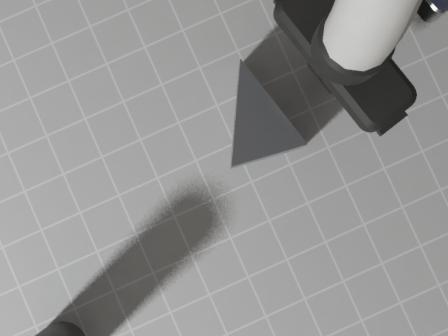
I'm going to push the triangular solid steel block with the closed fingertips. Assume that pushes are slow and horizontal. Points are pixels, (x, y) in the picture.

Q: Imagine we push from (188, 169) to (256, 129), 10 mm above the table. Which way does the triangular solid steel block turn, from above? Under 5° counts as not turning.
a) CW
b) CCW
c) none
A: b
